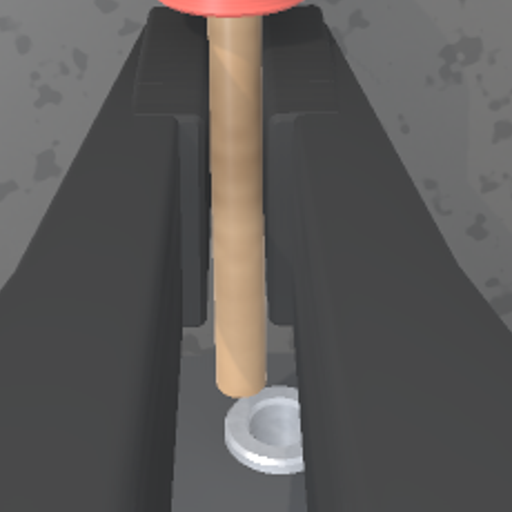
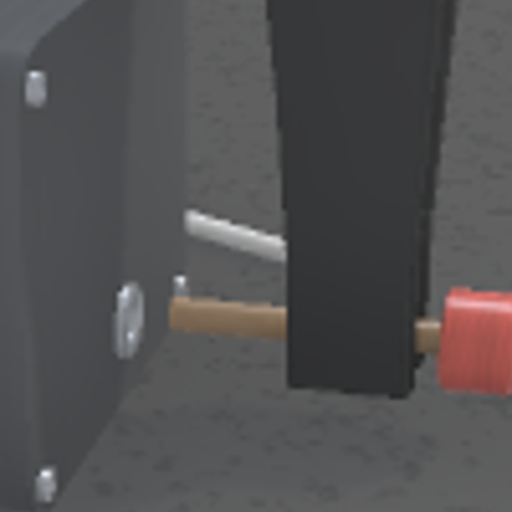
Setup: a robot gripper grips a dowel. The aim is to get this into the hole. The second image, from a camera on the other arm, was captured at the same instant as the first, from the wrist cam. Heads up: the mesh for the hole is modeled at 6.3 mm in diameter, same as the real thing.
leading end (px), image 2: (173, 313)
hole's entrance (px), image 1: (279, 421)
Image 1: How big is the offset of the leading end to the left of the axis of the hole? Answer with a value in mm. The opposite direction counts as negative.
3.9
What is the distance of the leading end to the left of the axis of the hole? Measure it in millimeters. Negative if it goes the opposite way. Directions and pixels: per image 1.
3.9
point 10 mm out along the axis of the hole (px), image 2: (197, 328)
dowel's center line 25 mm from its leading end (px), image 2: (333, 328)
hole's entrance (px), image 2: (133, 322)
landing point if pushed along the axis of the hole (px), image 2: (140, 310)
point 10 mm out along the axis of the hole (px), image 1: (279, 336)
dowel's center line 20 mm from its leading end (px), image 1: (237, 203)
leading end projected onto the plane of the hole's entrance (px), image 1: (241, 423)
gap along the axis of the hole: 5.1 mm
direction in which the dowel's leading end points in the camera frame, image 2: [-0.99, -0.09, 0.10]
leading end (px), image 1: (241, 380)
